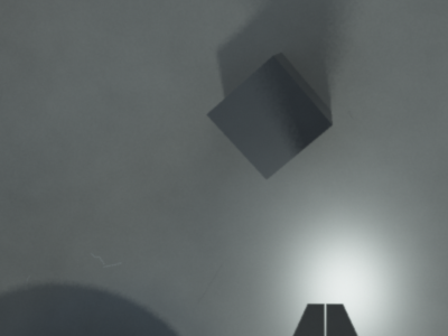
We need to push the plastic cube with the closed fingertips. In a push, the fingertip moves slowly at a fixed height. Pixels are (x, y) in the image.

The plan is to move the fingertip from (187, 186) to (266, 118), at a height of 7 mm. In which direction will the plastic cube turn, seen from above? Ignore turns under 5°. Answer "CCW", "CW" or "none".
none
